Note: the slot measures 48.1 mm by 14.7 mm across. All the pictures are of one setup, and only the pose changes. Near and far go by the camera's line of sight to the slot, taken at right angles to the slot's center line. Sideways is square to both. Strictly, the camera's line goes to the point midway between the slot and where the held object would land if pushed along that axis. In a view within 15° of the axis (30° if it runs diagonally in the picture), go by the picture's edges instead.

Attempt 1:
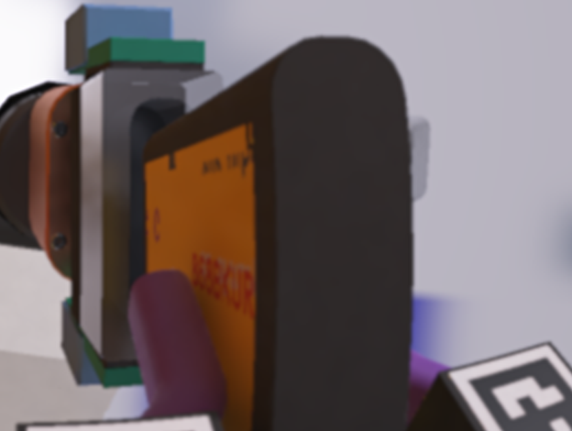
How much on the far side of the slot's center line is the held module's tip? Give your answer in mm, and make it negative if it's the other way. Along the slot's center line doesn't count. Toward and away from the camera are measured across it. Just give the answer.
2.6
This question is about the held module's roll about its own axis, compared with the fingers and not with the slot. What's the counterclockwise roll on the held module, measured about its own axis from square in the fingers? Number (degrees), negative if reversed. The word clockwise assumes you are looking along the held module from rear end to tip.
0

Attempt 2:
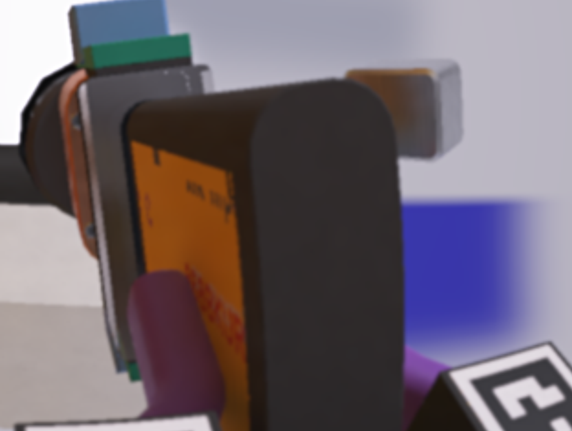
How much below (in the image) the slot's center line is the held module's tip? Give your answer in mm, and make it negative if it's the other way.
-0.3
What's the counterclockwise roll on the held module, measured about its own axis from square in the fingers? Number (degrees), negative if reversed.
7

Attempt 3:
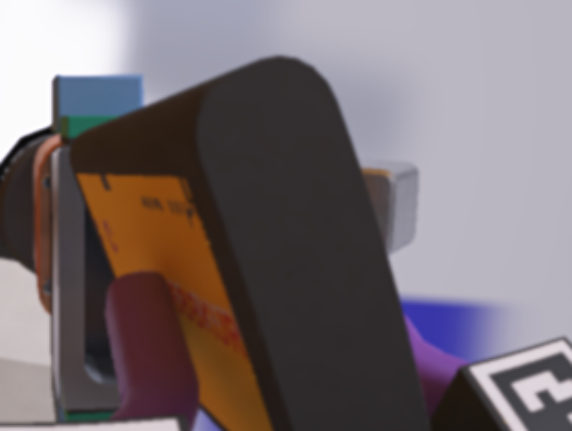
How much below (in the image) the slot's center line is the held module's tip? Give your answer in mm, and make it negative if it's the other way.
-10.8
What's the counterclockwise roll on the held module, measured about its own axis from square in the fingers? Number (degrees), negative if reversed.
21

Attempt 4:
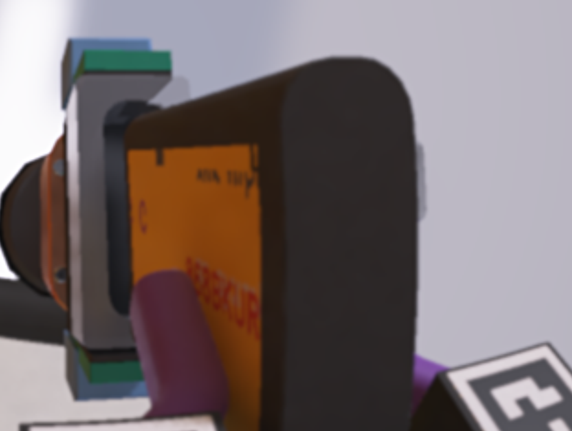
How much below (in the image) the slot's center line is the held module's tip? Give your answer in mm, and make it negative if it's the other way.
7.3
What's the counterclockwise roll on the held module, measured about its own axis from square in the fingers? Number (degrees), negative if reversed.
2

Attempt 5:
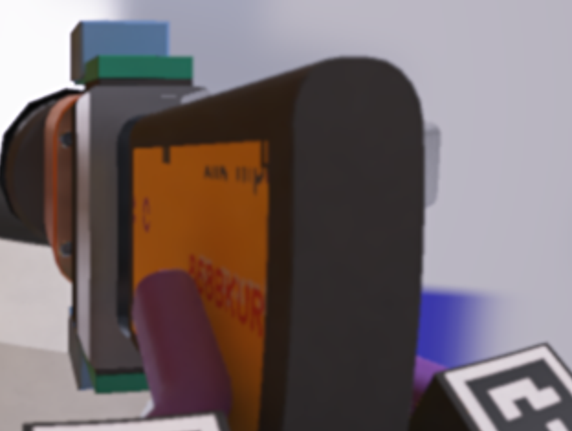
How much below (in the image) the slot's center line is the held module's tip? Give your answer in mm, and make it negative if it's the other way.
0.0
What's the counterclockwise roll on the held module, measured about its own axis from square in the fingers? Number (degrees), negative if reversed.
0

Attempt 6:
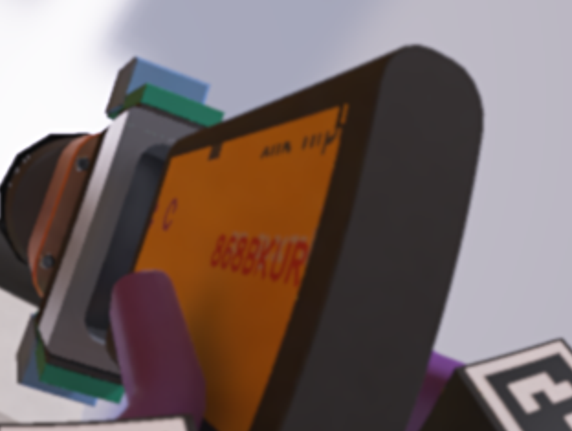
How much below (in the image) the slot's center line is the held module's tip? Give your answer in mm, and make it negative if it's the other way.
0.2
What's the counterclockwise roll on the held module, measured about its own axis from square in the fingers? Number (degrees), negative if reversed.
-20

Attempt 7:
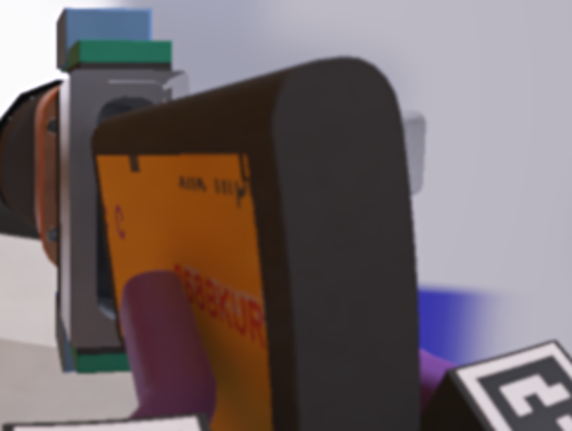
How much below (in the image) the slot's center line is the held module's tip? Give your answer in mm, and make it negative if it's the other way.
3.8
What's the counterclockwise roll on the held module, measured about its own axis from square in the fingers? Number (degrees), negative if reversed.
8
